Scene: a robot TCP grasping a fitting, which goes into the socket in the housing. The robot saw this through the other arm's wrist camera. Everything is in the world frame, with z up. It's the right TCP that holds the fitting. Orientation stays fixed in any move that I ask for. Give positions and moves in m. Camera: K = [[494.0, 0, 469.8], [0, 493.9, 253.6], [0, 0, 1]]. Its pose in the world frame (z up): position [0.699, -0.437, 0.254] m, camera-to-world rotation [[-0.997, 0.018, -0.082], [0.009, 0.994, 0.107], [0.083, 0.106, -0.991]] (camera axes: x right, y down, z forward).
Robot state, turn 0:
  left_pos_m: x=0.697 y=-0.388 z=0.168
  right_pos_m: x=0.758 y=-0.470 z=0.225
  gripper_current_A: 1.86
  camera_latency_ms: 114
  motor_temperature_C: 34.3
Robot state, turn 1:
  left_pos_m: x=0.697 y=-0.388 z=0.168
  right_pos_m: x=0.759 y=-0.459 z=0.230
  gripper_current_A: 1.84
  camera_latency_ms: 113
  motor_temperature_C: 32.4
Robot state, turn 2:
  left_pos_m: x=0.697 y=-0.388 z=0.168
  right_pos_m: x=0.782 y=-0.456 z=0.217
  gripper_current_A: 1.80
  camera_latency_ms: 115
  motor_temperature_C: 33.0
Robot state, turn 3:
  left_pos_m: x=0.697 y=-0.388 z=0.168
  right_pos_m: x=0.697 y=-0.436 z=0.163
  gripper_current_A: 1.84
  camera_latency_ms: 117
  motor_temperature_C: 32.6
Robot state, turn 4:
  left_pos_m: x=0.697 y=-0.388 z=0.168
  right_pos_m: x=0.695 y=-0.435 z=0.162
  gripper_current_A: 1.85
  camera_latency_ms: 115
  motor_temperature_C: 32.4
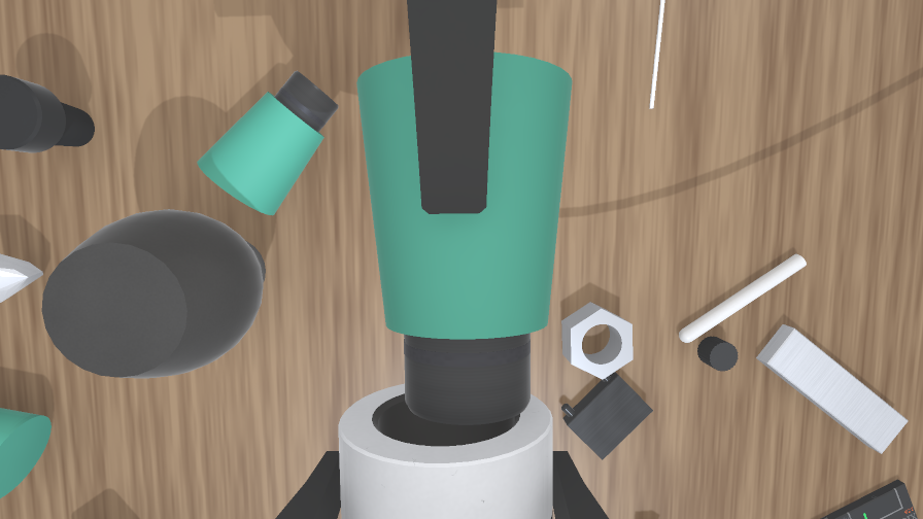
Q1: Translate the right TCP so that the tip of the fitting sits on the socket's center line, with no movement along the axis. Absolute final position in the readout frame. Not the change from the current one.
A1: x=0.699 y=-0.435 z=0.165
